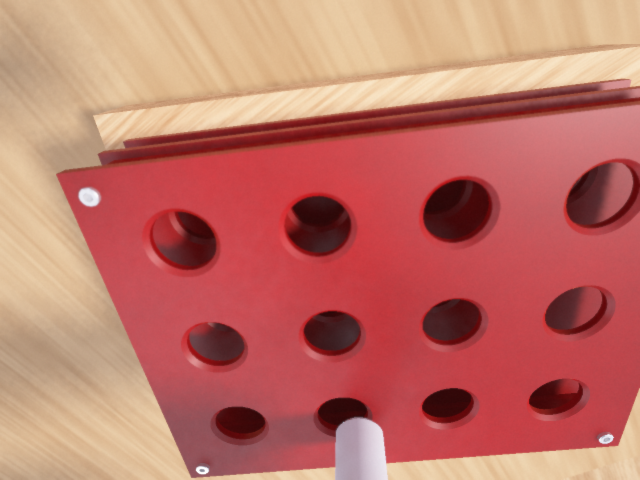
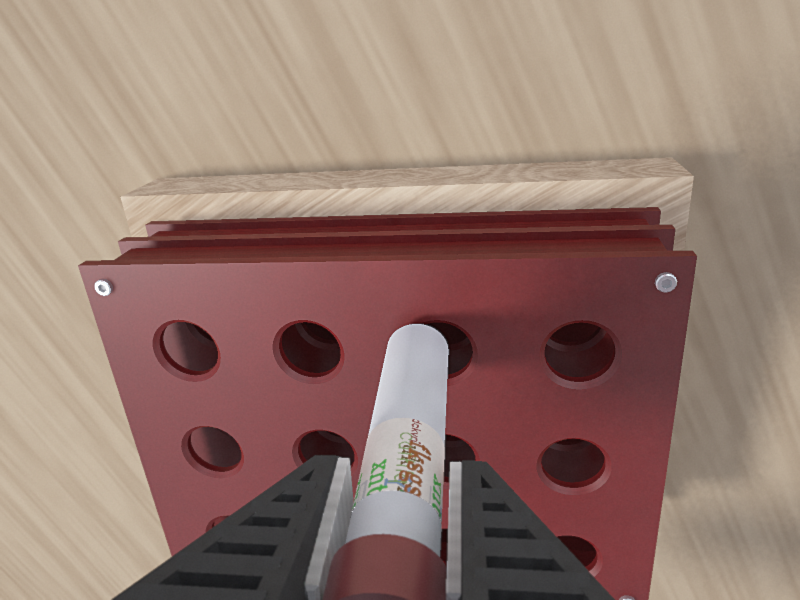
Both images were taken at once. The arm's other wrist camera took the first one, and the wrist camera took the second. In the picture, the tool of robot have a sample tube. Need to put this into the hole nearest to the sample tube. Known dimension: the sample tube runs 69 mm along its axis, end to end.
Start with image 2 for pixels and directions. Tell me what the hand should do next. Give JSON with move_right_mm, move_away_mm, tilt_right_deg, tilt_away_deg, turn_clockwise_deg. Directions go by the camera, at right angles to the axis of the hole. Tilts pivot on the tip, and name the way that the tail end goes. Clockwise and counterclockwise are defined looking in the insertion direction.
{"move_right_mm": 5.0, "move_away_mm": 2.0, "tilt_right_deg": -3, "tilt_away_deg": -1, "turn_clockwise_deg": 0}
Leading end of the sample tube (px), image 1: [359, 432]
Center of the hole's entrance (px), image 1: [342, 418]
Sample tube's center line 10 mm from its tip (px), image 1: [360, 464]
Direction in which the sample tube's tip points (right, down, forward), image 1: [0.05, -0.43, 0.90]
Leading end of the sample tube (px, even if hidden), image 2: [417, 348]
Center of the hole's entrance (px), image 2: [439, 354]
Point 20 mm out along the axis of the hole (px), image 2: [430, 404]
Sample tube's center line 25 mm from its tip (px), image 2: [409, 417]
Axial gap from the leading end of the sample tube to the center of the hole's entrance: 2.7 mm
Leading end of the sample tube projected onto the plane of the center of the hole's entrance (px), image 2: [419, 342]
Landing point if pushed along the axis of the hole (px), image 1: [358, 423]
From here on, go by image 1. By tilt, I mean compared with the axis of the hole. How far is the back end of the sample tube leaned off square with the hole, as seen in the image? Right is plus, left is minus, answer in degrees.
-3°
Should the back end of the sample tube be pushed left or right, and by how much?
Right, 3°
